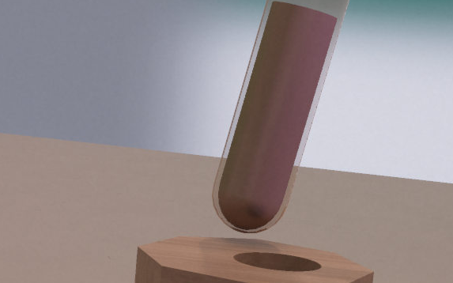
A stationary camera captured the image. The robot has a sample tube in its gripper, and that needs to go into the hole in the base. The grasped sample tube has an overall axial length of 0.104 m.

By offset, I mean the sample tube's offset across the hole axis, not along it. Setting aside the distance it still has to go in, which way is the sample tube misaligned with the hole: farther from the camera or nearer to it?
Farther
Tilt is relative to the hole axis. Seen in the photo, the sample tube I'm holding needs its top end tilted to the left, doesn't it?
Yes
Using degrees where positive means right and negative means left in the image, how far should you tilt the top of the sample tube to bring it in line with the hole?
-10.6°
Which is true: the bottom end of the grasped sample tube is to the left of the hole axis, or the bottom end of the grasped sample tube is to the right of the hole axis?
left
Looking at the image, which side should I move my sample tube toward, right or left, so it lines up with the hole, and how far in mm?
Right, 9.8 mm
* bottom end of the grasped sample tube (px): [239, 231]
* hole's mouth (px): [277, 261]
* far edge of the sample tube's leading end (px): [239, 230]
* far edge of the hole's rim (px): [277, 253]
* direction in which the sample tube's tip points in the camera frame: [-0.27, 0.95, 0.13]
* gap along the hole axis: 2.8 mm
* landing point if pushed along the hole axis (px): [238, 241]
